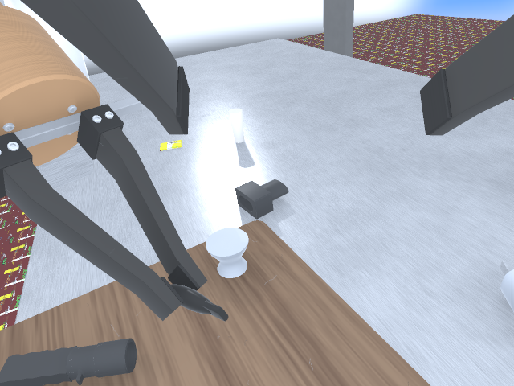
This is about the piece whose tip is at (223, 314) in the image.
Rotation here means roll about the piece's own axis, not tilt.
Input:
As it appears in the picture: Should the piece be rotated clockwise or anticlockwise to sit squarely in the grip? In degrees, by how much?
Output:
clockwise, 19°
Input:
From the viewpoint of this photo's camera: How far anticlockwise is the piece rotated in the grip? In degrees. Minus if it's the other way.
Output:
19
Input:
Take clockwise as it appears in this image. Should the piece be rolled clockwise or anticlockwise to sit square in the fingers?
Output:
clockwise
